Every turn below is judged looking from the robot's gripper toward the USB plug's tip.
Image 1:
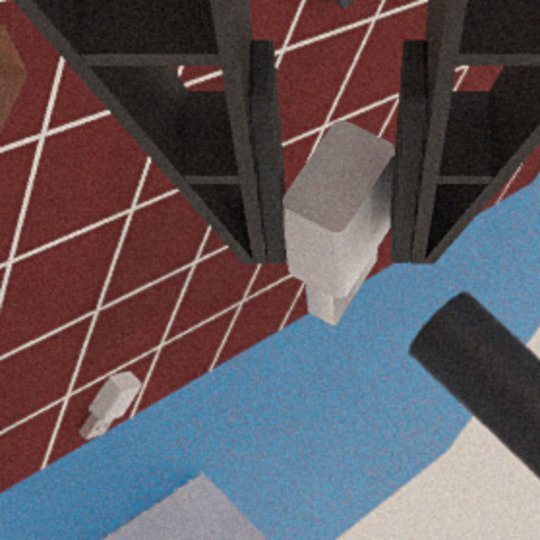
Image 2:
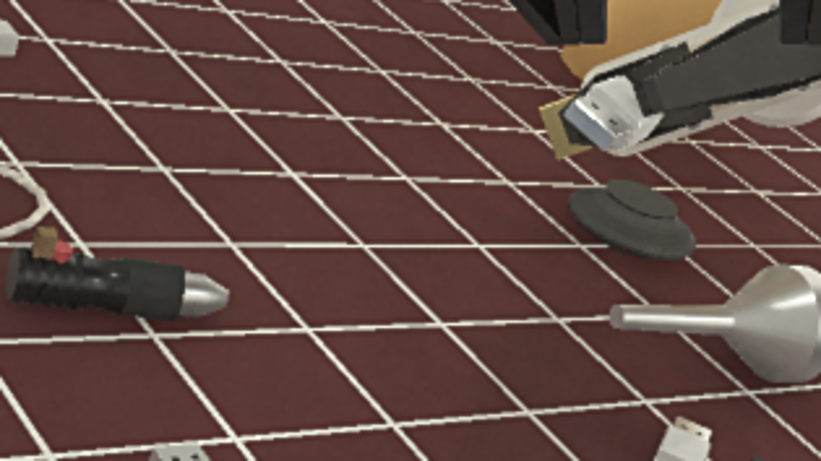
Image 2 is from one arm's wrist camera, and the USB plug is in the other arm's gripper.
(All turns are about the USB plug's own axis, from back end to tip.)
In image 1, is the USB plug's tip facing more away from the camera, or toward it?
away
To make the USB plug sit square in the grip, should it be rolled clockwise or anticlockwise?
anticlockwise
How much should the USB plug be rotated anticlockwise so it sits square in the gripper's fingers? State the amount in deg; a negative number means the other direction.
30.1
